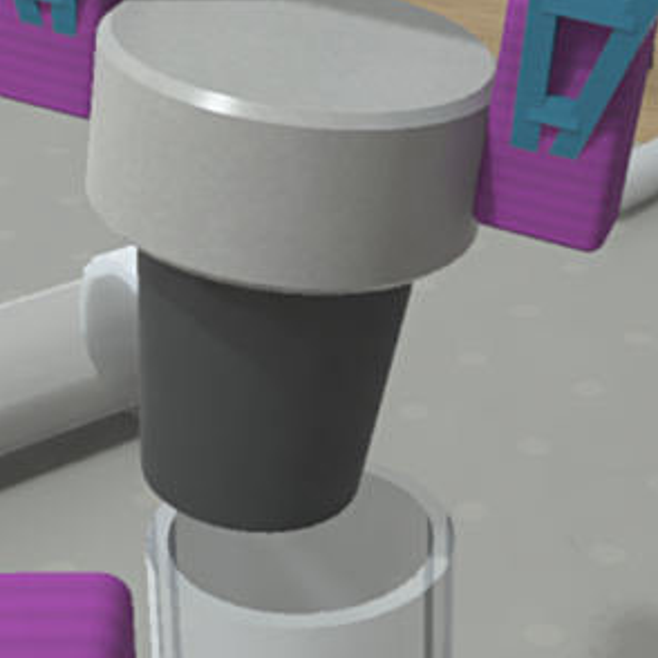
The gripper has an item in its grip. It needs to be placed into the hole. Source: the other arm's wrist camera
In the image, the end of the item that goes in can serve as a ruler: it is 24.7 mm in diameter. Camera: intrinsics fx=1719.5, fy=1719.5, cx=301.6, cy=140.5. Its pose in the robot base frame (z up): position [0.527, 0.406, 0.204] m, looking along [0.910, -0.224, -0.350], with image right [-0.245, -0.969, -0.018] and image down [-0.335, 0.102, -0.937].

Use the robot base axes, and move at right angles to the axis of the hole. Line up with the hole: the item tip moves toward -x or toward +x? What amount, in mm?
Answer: 3.0 mm -x

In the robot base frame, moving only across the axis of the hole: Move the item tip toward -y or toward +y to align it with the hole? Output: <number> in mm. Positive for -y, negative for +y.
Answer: 4.0

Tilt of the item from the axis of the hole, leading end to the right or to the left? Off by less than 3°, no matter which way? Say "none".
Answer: left

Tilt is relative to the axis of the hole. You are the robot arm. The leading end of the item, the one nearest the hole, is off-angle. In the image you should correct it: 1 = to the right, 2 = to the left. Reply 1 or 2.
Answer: 1

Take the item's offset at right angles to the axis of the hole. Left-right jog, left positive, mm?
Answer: -4.5 mm

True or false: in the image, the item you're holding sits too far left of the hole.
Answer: True

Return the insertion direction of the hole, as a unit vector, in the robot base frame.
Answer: [0.00, 0.00, -1.00]

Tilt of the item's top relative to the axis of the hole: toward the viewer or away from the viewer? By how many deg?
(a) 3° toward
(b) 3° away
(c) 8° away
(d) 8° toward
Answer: a

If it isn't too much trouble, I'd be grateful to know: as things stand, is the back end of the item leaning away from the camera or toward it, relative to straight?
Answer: Toward

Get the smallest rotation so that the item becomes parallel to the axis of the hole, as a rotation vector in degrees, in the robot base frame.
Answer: [-7, 4, 0]

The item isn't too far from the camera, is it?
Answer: Yes, it is.

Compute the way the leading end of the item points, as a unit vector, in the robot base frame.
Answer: [0.07, 0.12, -0.99]

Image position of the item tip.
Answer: (250, 466)

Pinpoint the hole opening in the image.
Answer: (300, 533)

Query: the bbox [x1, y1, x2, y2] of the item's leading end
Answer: [140, 407, 359, 532]

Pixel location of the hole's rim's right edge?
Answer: (433, 529)

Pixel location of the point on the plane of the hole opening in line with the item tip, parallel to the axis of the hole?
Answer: (252, 522)
